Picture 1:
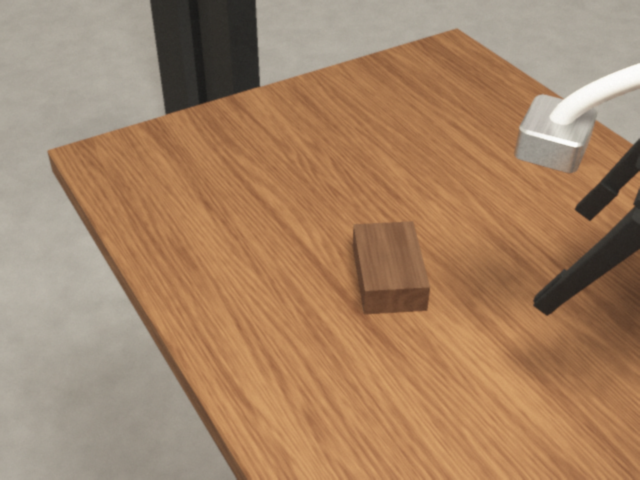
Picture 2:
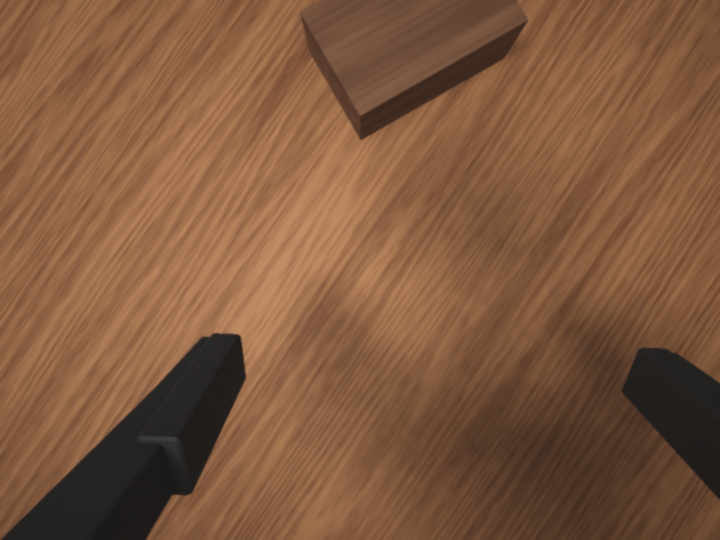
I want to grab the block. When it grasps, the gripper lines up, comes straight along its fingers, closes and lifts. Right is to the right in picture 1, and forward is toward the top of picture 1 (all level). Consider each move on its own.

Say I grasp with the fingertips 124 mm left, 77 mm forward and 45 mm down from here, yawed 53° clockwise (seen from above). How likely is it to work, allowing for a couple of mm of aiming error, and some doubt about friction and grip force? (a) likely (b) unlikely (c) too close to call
b

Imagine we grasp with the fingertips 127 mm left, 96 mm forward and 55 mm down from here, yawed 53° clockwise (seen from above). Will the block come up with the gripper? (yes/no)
yes

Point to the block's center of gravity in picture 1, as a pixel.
(389, 266)

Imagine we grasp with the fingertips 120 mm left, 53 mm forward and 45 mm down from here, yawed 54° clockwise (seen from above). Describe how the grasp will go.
The fingers miss it, and close on air.

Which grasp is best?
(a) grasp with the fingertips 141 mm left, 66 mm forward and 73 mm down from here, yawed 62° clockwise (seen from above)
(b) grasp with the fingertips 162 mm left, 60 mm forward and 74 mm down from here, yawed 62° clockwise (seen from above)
(a)

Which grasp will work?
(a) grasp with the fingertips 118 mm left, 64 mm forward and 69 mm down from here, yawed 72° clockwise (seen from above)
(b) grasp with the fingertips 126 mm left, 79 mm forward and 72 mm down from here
(a)

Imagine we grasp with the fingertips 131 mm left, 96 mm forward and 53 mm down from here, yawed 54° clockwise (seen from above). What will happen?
It's held firmly, and lifts cleanly.

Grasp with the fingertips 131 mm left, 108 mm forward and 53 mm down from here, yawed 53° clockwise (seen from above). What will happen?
A finger catches its edge, and pushes it aside.

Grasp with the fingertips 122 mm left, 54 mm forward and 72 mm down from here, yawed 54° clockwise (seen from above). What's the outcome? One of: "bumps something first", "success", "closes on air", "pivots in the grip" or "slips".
success

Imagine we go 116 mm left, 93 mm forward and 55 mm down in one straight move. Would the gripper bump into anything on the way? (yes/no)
yes
